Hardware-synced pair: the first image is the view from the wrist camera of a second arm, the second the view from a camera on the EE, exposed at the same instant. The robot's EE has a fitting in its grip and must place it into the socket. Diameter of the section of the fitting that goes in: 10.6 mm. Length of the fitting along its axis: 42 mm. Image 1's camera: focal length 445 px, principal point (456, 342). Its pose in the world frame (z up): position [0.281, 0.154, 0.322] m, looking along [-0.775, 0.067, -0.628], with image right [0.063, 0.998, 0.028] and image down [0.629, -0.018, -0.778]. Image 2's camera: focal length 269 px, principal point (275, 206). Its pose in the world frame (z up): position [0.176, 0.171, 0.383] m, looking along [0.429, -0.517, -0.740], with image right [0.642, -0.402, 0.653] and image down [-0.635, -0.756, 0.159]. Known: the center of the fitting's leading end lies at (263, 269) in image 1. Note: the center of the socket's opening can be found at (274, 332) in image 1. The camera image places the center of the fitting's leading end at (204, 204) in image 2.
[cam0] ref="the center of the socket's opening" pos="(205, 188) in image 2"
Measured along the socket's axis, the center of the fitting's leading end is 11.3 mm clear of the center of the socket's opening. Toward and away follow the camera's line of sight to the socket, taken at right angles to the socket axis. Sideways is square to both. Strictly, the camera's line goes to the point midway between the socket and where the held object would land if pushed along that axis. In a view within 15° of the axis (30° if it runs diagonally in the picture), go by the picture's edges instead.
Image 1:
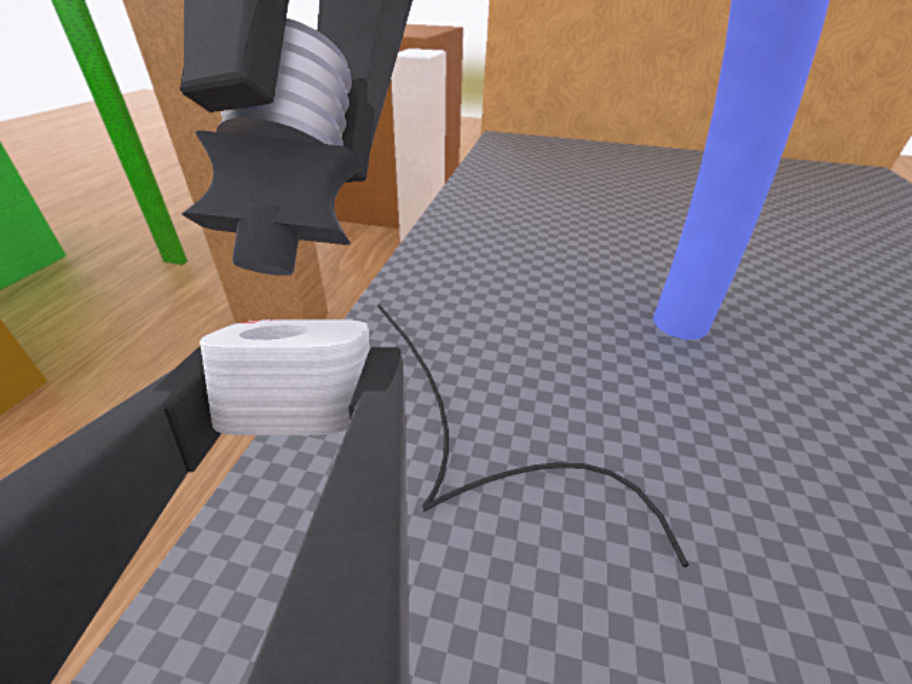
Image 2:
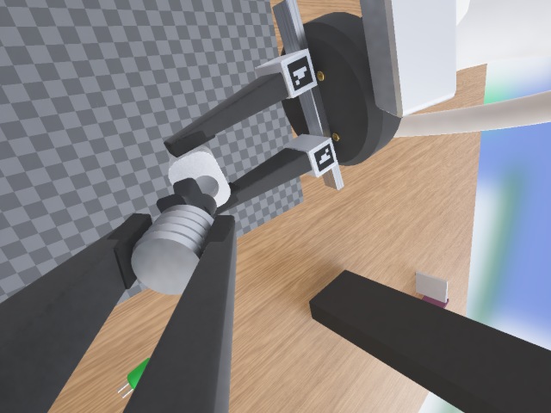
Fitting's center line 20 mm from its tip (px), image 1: (279, 165)
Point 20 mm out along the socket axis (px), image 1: (263, 220)
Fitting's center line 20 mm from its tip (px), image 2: (190, 228)
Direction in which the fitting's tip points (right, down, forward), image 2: [0.02, -0.44, 0.90]
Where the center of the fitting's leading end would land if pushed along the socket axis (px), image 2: (202, 194)
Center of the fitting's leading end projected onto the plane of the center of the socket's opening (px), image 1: (269, 328)
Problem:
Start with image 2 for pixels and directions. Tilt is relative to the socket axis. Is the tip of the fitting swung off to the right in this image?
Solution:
Yes.
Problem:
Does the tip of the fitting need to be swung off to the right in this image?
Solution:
No.
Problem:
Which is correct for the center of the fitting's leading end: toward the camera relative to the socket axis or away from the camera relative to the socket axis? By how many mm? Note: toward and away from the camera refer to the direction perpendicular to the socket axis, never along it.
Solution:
3 mm away
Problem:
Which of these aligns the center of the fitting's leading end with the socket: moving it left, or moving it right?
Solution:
Right
